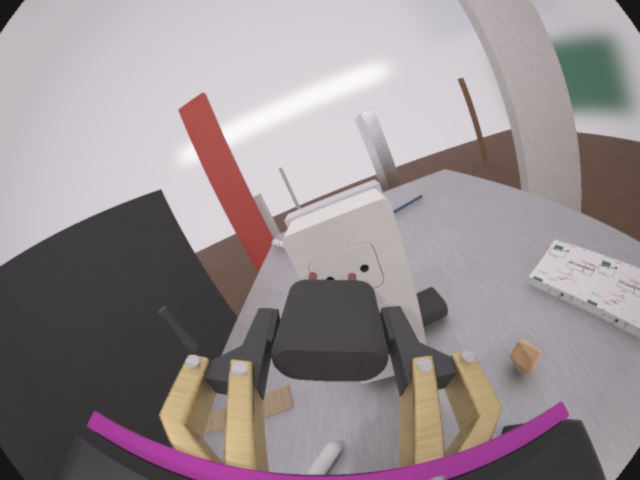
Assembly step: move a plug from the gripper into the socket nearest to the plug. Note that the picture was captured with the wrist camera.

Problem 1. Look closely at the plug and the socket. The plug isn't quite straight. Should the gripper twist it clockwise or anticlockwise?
anticlockwise
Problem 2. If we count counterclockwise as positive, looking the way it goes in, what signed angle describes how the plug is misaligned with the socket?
-23°
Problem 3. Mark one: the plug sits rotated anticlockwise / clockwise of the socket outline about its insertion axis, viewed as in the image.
clockwise
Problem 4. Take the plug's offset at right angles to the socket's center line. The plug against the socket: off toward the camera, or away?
toward the camera
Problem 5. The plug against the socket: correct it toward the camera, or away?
away
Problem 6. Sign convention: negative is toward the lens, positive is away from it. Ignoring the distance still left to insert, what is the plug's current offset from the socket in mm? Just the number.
-3.6
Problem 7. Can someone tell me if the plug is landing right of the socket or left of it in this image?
It's landing left of it.
